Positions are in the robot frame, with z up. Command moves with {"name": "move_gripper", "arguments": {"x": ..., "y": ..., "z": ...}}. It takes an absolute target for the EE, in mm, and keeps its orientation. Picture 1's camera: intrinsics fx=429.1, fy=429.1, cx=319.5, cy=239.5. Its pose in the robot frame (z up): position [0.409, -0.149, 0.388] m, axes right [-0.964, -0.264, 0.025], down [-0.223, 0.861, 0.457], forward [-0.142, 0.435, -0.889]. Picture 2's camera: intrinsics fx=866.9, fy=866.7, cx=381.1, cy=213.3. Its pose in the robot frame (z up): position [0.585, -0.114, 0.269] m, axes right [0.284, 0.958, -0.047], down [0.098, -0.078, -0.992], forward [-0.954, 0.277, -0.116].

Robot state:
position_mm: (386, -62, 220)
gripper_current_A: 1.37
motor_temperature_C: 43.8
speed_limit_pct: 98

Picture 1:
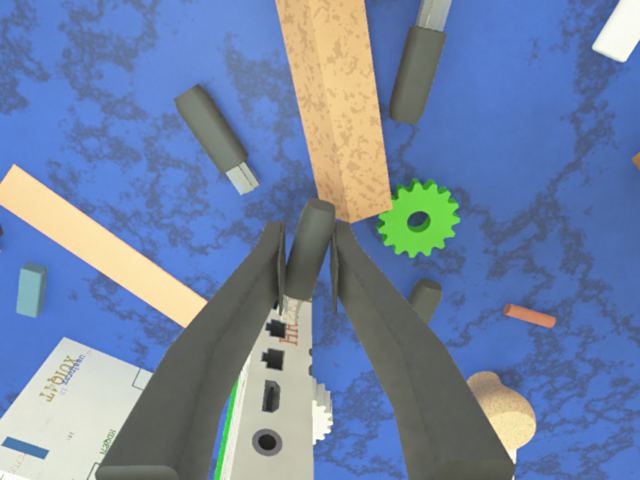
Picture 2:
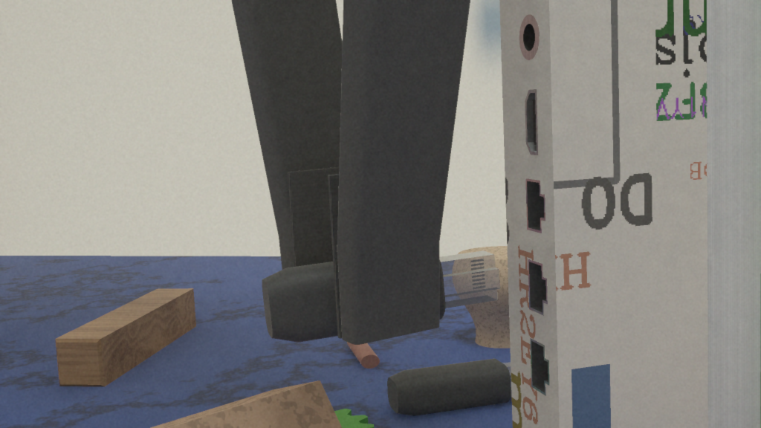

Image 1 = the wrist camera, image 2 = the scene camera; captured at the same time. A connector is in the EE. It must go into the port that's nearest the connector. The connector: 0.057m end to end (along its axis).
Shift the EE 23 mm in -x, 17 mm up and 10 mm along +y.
{"name": "move_gripper", "arguments": {"x": 363, "y": -52, "z": 237}}
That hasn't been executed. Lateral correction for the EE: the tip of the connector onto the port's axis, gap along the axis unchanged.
{"name": "move_gripper", "arguments": {"x": 388, "y": -62, "z": 216}}
